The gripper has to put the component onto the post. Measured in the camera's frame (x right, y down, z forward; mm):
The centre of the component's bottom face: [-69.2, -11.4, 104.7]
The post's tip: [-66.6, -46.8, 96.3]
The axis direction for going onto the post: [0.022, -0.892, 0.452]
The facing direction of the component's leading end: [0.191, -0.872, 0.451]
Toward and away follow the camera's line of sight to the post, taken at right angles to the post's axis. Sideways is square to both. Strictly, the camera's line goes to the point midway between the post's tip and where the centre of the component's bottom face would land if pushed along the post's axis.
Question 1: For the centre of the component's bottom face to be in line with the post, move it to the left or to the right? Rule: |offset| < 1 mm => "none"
left
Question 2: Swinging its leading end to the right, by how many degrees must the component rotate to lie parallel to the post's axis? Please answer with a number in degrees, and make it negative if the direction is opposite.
-7.5
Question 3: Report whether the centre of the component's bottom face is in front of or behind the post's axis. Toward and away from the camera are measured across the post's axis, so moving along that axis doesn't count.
behind
